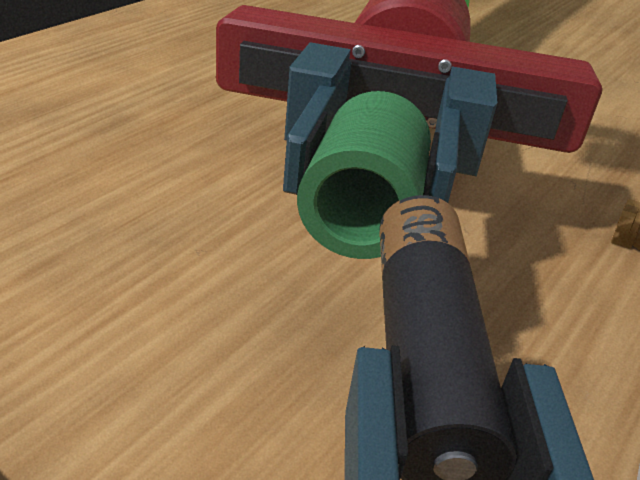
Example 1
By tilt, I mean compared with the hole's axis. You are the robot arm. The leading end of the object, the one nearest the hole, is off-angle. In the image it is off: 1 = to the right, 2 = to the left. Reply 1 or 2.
2
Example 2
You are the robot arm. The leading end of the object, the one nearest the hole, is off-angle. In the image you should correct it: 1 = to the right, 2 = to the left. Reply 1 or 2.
1
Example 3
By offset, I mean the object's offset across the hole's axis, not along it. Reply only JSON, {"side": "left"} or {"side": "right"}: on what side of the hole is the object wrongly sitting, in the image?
{"side": "right"}
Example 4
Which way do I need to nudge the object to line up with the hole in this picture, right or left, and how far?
Left, 17 mm
